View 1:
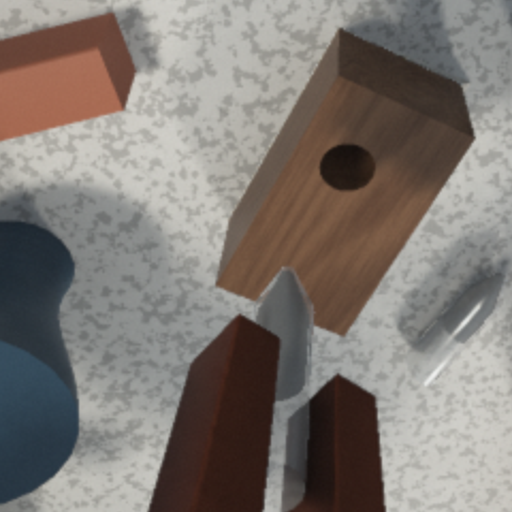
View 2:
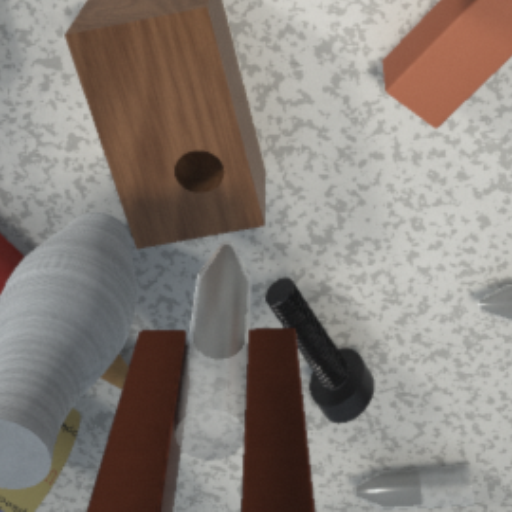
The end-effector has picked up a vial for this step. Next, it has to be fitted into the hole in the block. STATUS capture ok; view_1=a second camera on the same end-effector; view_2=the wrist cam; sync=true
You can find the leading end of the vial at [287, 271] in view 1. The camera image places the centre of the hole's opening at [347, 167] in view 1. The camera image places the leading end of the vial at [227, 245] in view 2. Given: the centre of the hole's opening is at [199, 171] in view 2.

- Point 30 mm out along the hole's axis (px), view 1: [347, 265]
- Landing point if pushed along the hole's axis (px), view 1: [298, 163]
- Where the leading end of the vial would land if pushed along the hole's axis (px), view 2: [235, 151]
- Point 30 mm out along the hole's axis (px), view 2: [184, 259]
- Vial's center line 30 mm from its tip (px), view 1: [272, 421]
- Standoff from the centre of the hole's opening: 32.8 mm
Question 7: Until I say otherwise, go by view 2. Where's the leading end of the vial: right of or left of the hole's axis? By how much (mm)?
Right, 8.5 mm
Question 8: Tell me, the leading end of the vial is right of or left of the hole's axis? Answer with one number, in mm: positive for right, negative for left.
8.5
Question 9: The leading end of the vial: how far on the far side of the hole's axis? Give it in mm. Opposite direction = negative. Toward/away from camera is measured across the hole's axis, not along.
-7.3
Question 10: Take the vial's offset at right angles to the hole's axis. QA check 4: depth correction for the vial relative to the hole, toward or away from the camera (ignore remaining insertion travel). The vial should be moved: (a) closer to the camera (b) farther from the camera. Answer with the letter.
b
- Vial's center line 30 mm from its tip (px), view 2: [215, 376]
